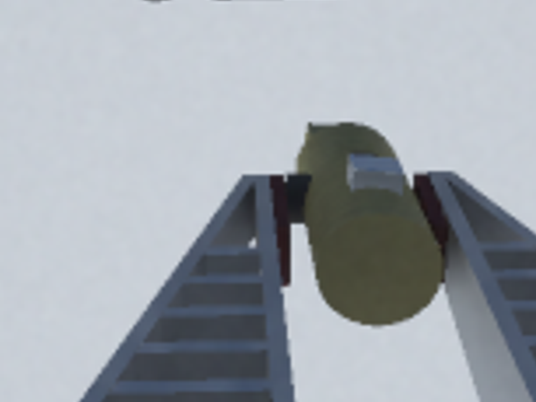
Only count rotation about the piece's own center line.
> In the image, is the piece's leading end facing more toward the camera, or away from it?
Away
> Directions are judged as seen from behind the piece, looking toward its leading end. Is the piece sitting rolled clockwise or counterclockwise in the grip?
Clockwise
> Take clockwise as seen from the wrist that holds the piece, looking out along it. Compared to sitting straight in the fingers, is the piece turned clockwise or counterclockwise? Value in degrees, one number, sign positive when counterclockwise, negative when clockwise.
-6
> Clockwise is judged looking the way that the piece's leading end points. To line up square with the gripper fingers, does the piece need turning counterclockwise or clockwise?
Counterclockwise
